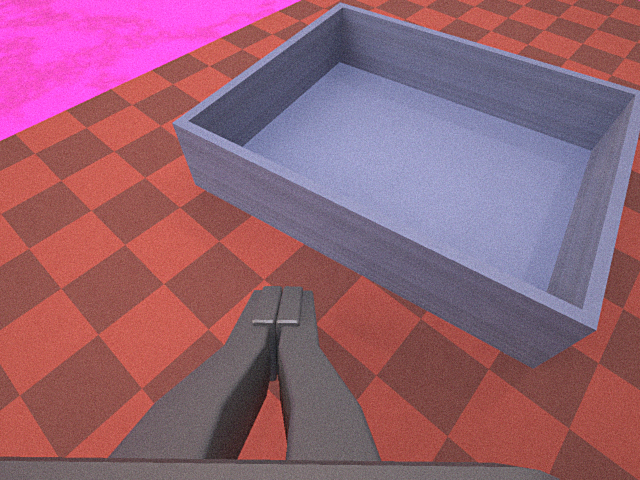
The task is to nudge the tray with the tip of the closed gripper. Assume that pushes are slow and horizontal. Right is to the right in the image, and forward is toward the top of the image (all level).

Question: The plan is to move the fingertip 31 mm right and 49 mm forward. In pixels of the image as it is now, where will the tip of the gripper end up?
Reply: [373, 190]

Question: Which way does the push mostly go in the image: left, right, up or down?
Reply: up

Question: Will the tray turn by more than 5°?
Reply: No
